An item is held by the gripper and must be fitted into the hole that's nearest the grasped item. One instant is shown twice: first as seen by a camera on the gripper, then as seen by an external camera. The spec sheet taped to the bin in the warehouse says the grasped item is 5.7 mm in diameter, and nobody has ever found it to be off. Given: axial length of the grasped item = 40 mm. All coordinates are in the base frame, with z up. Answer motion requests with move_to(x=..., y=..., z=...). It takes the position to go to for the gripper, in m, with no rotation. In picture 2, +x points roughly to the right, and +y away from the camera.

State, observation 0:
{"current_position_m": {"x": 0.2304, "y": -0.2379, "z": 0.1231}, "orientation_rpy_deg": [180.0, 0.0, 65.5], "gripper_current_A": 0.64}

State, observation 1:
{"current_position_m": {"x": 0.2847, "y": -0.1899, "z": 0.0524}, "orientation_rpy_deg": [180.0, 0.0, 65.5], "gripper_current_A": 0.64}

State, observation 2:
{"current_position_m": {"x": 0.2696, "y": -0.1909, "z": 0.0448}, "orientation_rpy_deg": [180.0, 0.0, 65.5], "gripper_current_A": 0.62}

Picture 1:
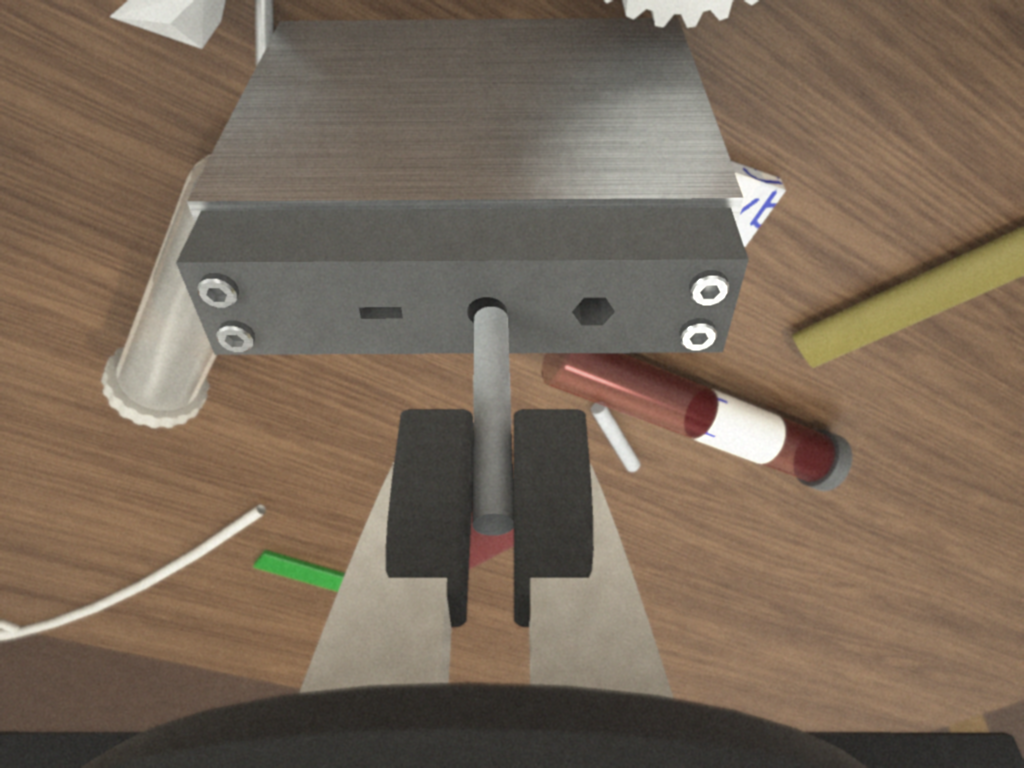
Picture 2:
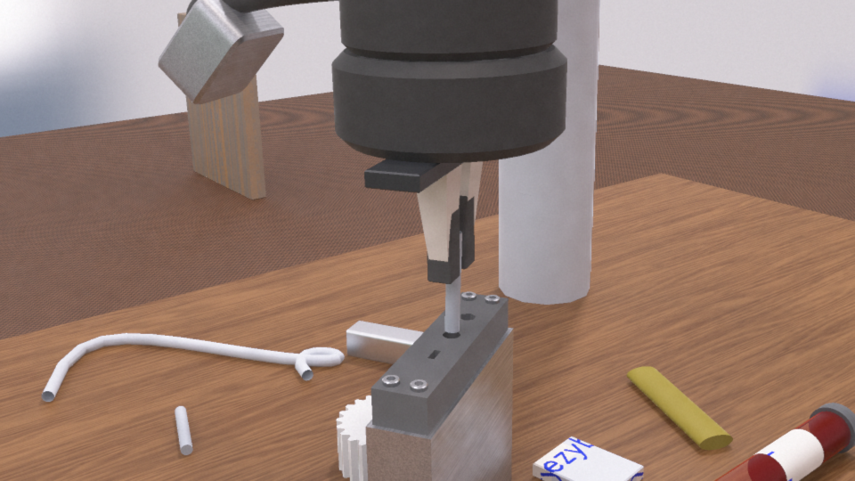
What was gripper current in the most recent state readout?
0.62 A
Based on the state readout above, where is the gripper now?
{"x": 0.2696, "y": -0.1909, "z": 0.0448}
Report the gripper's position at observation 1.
{"x": 0.2847, "y": -0.1899, "z": 0.0524}
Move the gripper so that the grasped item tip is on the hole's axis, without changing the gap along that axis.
move_to(x=0.2693, y=-0.1916, z=0.0448)
